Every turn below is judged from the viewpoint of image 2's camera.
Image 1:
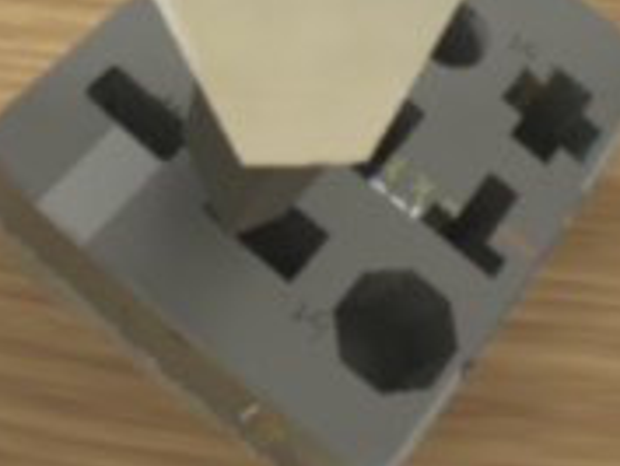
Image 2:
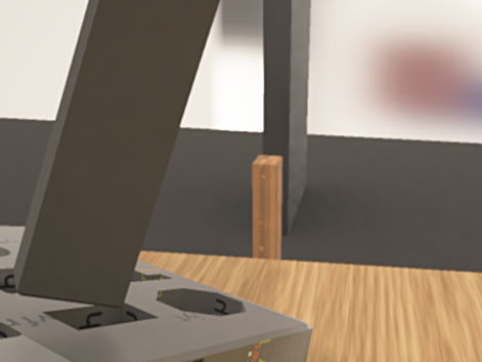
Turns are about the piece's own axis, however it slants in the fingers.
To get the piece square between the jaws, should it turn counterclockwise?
No
